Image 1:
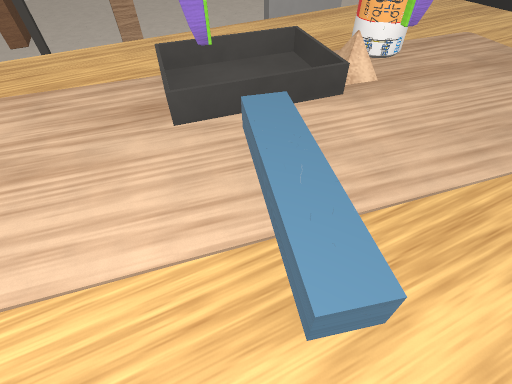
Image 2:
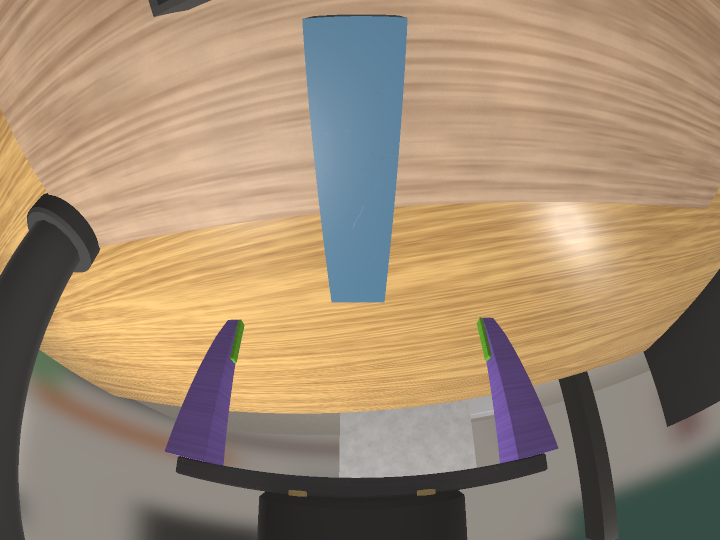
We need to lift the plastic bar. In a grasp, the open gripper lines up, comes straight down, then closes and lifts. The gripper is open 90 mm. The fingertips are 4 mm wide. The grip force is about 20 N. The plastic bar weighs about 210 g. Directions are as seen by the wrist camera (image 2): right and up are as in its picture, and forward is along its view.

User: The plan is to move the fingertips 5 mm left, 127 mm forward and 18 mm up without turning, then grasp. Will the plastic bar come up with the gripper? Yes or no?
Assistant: Yes
